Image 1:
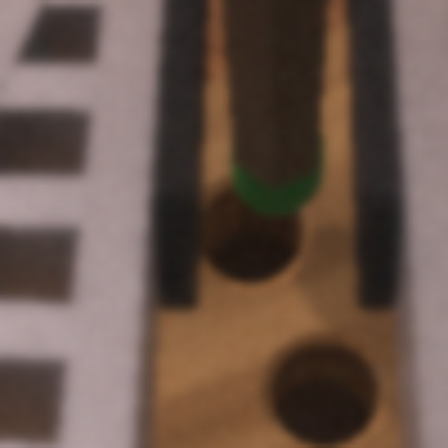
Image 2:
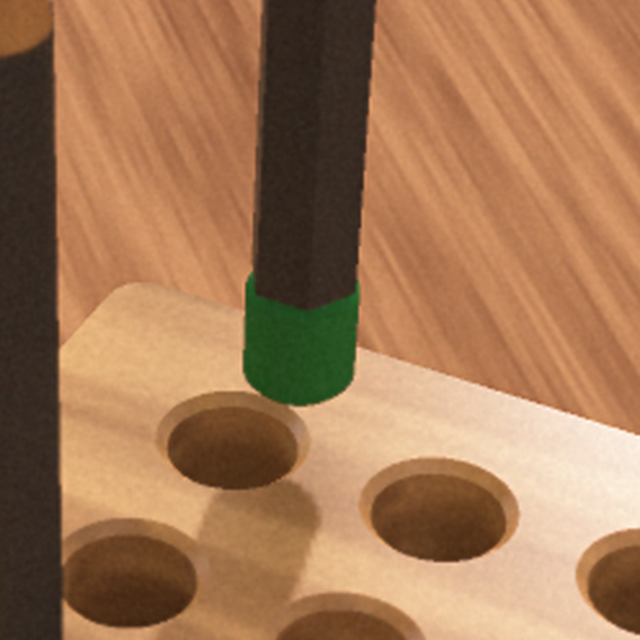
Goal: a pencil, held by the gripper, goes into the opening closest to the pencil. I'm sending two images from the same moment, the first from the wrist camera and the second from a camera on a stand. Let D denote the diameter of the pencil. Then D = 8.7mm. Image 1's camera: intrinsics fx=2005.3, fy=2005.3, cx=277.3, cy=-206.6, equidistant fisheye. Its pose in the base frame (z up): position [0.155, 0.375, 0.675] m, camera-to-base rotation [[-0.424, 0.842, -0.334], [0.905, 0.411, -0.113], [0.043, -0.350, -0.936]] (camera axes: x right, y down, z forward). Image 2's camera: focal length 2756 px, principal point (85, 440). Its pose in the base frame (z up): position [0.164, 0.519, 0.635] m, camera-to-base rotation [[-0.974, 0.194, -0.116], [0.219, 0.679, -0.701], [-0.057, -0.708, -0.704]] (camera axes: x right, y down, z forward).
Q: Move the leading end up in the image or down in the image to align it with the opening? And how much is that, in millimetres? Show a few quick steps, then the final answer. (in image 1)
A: Leading end at (277, 173), opening at (250, 230)
Gap along the axis ≈ 5.6 mm
Pushed straight in, it lands at (277, 188)
Its miss has a component of 41.7 px up in the image
Scale that way ≈ 9.88 px/mm
Offset = 41.7 / 9.88 = 4.2 mm
Final answer: down, 4.2 mm
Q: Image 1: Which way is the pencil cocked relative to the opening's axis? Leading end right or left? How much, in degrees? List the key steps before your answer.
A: Leading end at (277, 173)
30 mm back along its center line: (277, 77)
If it were straight, that would be at (277, 77)
The difference has a component of 0.0 px right
At about 12.34 px/mm, that's 0.0 / 12.34 = 0.0 mm
Its back end leans asin(0.0 / 30) = 0° that way
Final answer: 0°
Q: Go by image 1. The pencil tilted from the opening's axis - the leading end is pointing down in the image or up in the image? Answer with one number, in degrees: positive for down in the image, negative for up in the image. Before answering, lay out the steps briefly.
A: Leading end at (277, 173)
30 mm back along its center line: (277, 77)
If it were straight, that would be at (277, 77)
The difference has a component of 0.0 px down in the image
At about 11.7 px/mm, that's 0.0 / 11.7 = 0.0 mm
Its back end leans asin(0.0 / 30) = 0° that way
Final answer: 0
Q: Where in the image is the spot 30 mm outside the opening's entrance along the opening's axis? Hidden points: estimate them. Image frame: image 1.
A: (246, 145)
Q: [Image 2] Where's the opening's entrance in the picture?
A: (232, 439)
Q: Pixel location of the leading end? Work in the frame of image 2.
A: (297, 379)
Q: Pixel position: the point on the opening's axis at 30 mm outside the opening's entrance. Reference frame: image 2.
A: (244, 117)
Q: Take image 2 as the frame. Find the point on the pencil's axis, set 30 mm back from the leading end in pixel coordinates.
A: (315, 46)
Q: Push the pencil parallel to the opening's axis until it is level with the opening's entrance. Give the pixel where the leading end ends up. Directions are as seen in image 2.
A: (294, 434)
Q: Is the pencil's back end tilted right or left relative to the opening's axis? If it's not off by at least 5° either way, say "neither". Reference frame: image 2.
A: neither
